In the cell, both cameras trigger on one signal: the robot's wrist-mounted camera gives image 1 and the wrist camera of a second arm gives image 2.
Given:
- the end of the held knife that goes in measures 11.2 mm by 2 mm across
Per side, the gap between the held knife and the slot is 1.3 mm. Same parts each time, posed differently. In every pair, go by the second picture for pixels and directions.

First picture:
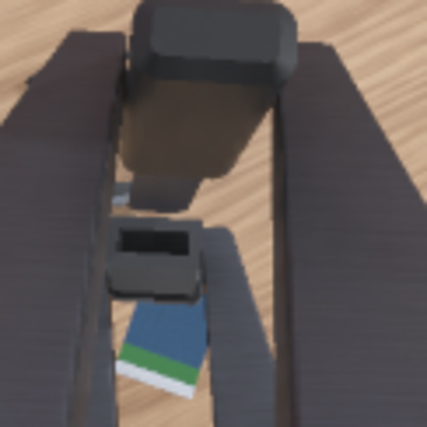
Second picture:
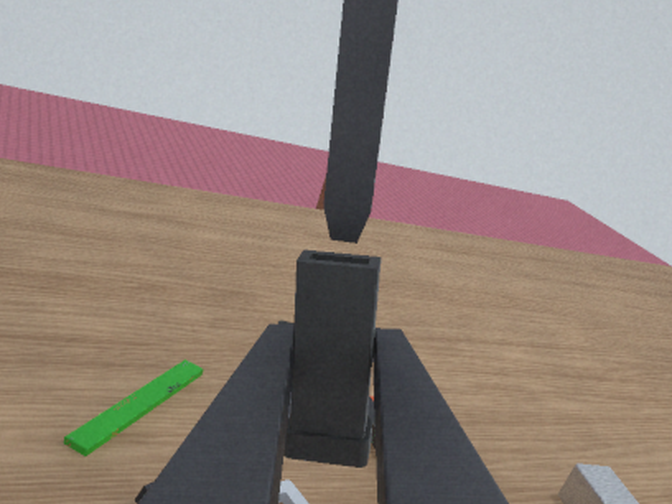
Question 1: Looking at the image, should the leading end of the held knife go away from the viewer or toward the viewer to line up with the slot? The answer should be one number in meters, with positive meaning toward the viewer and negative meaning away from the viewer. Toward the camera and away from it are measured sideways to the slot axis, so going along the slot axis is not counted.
+0.0057
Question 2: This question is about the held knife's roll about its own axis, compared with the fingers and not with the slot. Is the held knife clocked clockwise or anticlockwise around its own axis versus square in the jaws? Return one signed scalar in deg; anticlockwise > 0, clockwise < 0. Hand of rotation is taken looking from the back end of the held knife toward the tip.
0
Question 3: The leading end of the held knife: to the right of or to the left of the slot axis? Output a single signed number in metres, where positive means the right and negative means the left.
+0.0007
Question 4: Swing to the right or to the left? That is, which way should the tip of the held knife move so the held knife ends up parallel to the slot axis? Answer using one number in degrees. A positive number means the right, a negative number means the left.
+3
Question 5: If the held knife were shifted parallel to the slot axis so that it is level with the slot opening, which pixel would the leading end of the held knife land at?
[343, 252]
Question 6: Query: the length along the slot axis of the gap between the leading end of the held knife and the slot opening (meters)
0.0028

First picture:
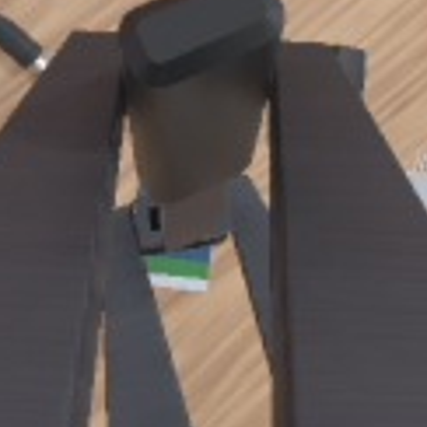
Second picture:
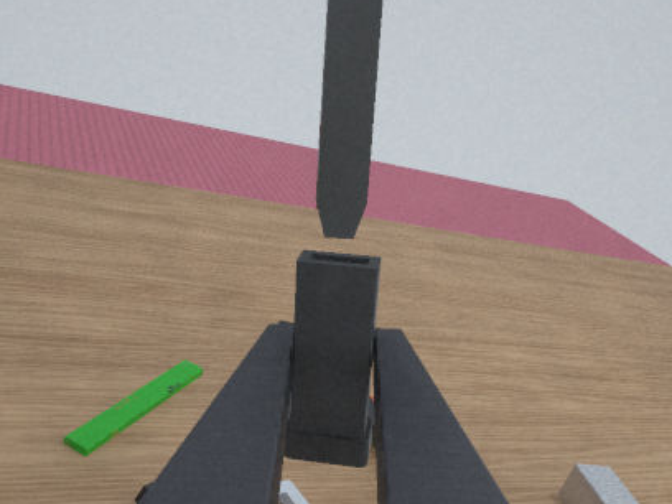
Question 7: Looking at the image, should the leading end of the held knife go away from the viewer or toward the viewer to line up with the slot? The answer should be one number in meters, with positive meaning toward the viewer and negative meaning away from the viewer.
-0.0055
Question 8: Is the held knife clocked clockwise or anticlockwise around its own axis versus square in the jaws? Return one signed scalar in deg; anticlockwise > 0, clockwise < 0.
+28
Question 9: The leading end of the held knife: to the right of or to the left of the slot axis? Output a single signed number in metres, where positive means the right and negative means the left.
-0.0005
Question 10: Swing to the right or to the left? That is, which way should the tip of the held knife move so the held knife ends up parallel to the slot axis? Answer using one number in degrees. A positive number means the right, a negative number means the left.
0
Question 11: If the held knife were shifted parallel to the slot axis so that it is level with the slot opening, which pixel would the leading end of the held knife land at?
[337, 266]
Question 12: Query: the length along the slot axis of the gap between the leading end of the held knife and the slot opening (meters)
0.0065

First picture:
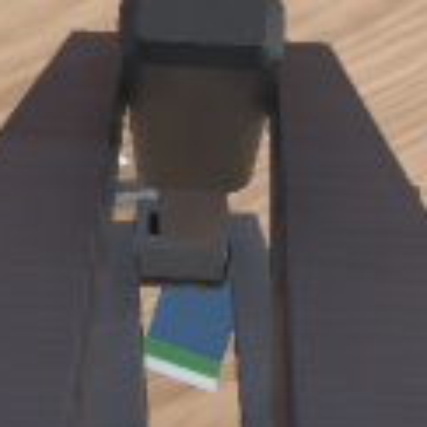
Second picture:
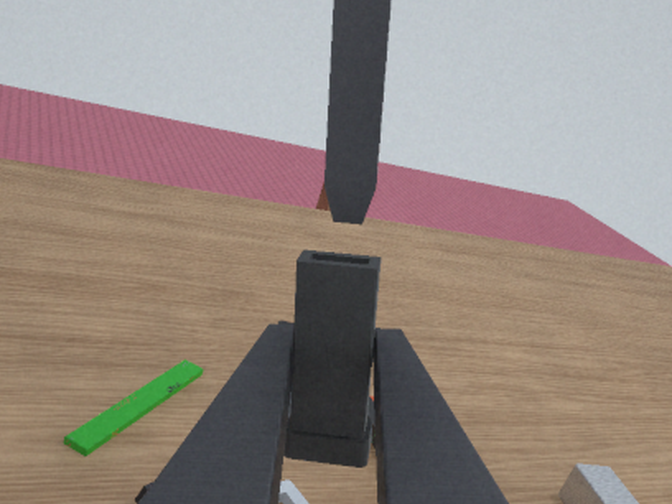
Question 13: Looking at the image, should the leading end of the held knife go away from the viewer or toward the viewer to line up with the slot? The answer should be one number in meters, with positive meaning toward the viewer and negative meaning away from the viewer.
-0.0050
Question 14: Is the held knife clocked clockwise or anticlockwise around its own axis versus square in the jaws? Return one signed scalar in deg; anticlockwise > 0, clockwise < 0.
0
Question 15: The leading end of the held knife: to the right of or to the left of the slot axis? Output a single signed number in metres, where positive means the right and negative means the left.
+0.0013
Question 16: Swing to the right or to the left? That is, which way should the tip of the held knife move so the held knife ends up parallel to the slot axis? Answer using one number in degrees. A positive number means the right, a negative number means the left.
0
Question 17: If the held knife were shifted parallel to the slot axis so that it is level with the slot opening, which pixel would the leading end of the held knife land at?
[345, 266]
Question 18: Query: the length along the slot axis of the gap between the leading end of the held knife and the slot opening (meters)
0.0100

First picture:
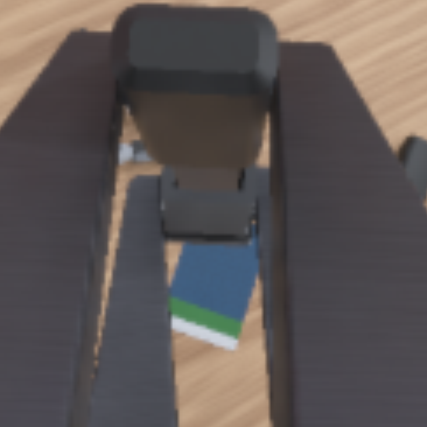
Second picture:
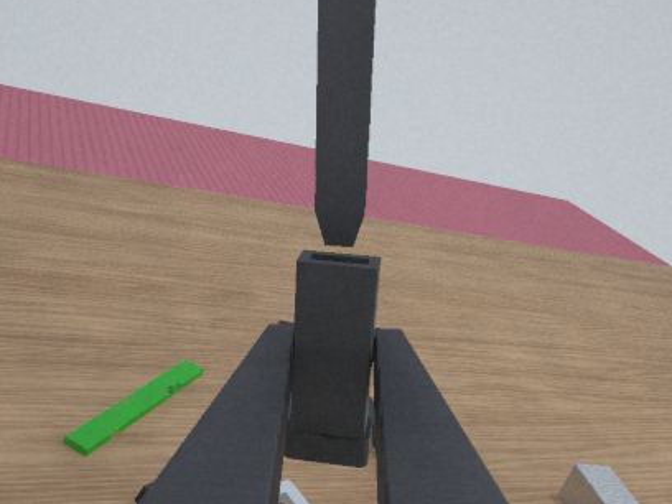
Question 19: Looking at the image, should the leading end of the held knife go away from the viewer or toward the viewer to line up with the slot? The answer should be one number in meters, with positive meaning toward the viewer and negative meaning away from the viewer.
-0.0027
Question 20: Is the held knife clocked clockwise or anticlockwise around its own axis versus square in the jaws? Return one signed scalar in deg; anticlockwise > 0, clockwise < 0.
0
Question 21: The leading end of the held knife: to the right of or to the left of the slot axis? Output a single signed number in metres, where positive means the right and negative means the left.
-0.0003
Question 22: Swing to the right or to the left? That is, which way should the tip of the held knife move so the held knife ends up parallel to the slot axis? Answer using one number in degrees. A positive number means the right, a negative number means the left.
-2
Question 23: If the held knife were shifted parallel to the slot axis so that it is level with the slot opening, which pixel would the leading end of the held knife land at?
[338, 262]
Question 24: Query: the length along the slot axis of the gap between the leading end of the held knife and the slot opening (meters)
0.0040

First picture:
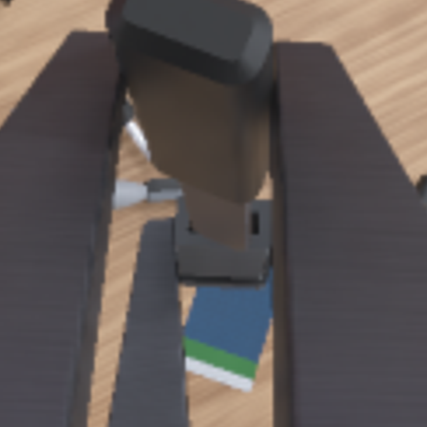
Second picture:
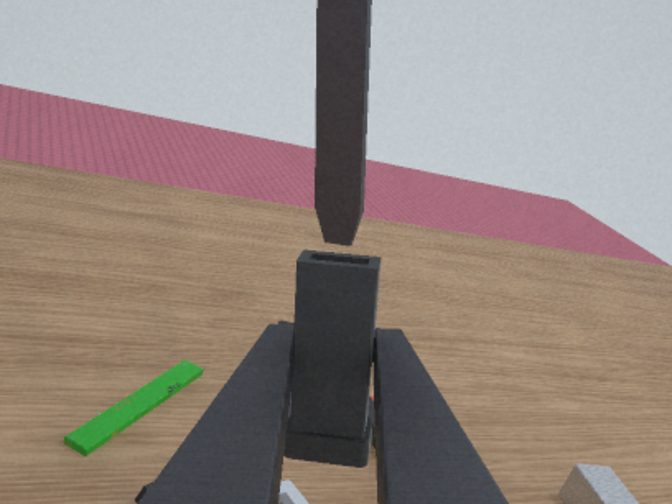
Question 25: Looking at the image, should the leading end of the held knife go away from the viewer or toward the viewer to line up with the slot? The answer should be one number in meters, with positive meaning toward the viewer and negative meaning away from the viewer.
-0.0046
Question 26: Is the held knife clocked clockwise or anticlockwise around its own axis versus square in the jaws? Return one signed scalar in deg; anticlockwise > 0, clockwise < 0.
-20
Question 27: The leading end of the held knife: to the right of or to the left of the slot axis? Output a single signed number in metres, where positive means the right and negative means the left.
-0.0006
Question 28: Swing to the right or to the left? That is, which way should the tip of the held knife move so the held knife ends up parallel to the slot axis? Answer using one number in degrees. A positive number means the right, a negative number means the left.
-2
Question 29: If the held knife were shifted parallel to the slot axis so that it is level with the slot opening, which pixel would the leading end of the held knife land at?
[336, 264]
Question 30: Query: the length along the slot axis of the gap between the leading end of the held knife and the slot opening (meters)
0.0049

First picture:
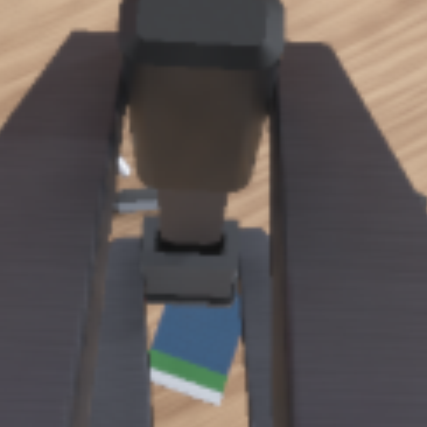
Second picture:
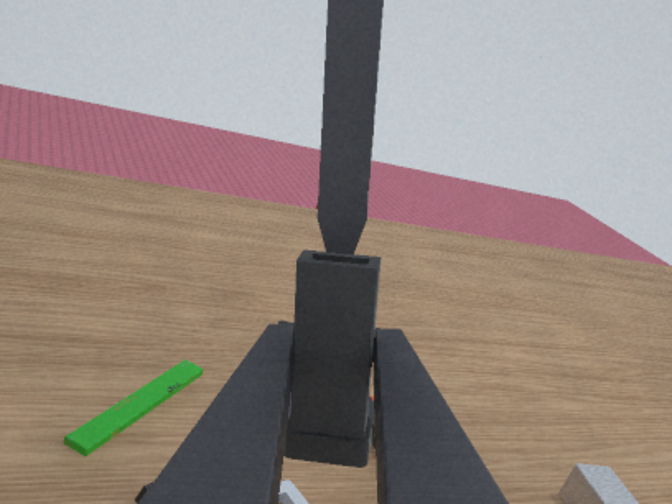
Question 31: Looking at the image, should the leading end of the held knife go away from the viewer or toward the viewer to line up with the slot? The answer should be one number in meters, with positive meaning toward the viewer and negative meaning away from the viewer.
0.0000
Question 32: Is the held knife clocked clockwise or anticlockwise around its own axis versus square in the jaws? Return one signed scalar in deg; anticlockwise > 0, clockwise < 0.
0
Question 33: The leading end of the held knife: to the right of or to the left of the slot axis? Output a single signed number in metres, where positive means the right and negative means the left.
0.0000
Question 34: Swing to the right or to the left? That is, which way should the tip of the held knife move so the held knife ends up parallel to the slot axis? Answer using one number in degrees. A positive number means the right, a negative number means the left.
0
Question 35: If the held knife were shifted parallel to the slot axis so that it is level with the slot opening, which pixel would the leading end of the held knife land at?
[339, 259]
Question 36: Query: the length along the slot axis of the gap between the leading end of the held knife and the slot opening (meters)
0.0015
